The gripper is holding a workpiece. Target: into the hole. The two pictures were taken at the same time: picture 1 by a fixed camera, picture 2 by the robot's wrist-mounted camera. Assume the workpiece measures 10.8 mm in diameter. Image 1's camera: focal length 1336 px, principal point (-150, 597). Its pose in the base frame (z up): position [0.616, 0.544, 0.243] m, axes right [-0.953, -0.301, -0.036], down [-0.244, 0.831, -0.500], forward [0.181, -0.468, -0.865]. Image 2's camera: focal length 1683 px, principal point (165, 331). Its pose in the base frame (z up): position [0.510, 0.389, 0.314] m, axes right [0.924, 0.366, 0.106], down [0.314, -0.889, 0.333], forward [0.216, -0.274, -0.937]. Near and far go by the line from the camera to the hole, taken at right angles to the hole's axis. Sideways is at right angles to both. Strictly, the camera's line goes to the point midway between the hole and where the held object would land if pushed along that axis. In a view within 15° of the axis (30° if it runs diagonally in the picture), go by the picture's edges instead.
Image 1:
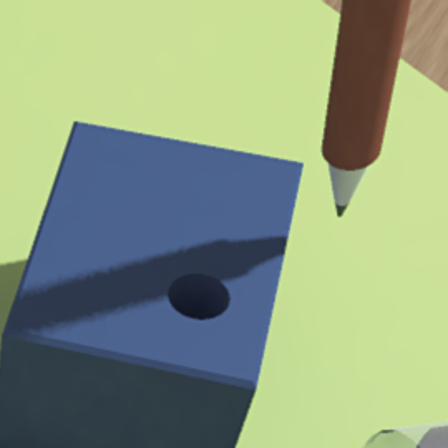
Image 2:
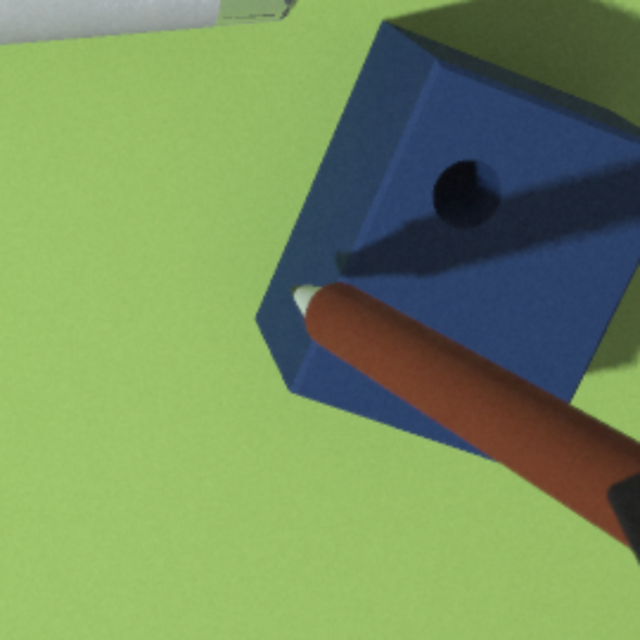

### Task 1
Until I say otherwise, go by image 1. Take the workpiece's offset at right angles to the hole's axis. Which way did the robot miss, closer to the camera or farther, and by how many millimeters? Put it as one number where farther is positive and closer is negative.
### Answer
+27 mm
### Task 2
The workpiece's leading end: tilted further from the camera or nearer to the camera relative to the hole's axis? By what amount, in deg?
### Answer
further, 9 degrees
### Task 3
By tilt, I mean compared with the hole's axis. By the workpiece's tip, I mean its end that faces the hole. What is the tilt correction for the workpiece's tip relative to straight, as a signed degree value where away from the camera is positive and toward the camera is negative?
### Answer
-9°
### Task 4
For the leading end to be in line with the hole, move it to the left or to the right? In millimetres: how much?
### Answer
left, 21 mm
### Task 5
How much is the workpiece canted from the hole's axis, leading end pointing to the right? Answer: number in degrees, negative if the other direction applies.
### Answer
7
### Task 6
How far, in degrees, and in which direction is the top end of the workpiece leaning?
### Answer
7° to the left
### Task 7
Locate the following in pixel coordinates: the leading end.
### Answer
(339, 215)
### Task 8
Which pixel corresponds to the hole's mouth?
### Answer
(198, 296)
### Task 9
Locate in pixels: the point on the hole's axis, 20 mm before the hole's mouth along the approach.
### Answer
(219, 221)
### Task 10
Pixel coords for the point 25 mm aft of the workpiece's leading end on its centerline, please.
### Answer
(354, 126)
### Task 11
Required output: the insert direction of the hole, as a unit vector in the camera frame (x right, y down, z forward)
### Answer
[0.04, 0.50, 0.87]
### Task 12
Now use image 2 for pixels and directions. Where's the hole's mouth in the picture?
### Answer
(467, 194)
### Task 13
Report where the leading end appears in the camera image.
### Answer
(293, 289)
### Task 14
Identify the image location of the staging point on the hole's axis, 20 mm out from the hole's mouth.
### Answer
(501, 226)
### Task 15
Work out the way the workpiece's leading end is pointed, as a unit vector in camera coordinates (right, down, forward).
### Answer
[-0.29, -0.24, 0.93]
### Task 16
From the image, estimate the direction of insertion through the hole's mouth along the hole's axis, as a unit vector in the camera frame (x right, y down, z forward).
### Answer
[-0.11, -0.33, 0.94]
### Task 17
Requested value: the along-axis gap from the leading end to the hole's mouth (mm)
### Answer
4 mm
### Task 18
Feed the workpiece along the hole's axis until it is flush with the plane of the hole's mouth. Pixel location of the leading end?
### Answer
(288, 281)
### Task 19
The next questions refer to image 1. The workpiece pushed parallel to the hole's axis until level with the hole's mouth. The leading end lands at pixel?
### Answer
(333, 230)
